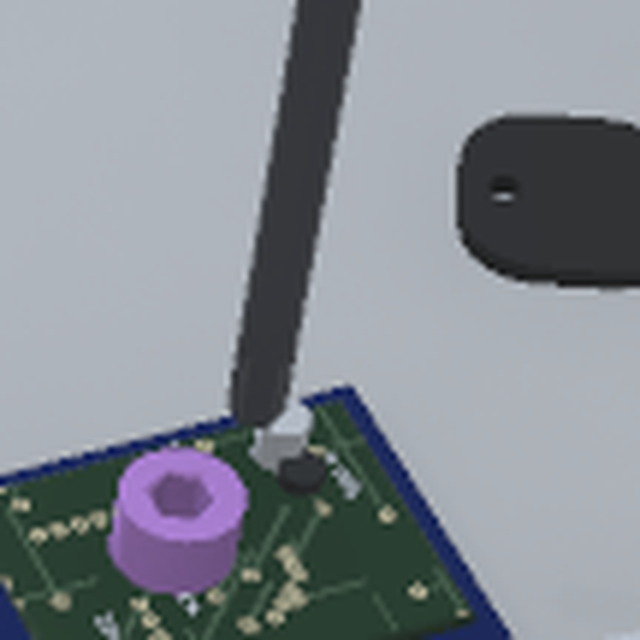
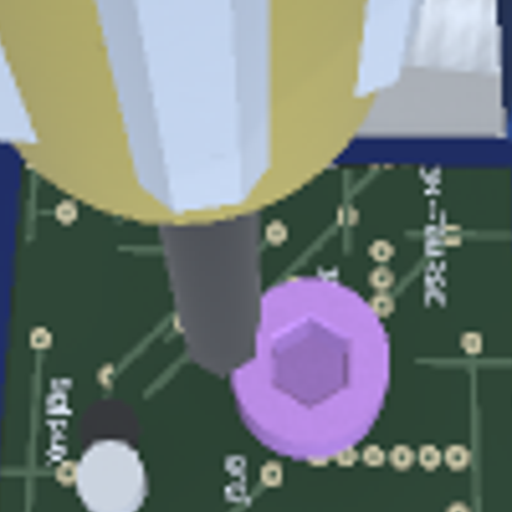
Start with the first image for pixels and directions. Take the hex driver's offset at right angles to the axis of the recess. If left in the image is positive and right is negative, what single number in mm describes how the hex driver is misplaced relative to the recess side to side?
-6.3 mm
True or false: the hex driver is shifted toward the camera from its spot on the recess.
False
